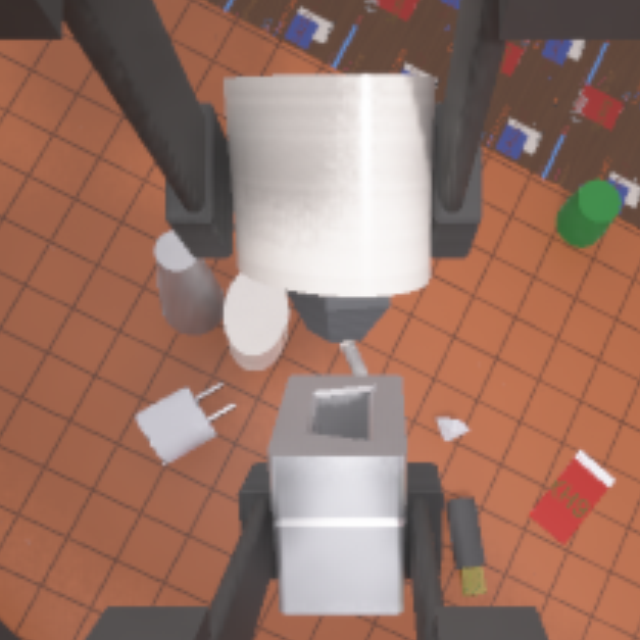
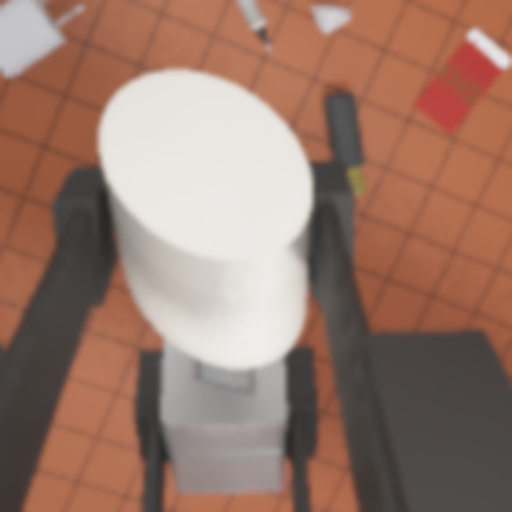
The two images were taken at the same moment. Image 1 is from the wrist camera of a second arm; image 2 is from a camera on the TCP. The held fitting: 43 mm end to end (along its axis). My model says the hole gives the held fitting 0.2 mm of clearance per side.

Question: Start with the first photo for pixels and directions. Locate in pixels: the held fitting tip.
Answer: x=331, y=334

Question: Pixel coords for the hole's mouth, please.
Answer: x=341, y=410

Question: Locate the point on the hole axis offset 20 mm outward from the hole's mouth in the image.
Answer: x=339, y=313

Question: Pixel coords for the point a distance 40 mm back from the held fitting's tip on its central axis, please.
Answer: x=325, y=96

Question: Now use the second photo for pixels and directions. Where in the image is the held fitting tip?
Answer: x=214, y=304

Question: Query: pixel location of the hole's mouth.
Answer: x=223, y=334

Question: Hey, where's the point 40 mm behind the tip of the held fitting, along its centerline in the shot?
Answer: x=203, y=167

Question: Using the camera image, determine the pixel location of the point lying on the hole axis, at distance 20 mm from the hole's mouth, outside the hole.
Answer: x=220, y=281

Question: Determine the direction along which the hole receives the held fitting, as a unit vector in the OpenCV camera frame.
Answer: [0.01, 0.67, 0.74]

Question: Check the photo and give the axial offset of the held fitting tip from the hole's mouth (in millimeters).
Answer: 17.0 mm

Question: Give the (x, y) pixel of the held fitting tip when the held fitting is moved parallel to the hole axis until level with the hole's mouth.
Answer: x=217, y=347

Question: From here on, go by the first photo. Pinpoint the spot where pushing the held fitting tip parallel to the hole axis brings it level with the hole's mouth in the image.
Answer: x=334, y=417

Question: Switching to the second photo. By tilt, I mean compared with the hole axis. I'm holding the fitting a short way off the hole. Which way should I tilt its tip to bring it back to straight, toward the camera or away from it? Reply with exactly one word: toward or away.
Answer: away

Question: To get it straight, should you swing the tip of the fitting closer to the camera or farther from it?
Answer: farther

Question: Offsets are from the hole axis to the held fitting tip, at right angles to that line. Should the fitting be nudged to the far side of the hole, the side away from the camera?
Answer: Yes

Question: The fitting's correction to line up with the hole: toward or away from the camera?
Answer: Away

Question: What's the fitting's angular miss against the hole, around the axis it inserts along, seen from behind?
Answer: 28 degrees counterclockwise

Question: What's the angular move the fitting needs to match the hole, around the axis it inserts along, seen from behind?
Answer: 28 degrees clockwise

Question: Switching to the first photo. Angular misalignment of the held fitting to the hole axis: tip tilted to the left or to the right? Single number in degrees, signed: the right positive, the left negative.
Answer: 0

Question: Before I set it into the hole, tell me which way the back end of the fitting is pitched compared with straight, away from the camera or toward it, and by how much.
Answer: Away from the camera by 2°

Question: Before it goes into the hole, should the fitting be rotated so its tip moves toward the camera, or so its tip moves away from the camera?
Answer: It should be rotated so its tip moves away from the camera.
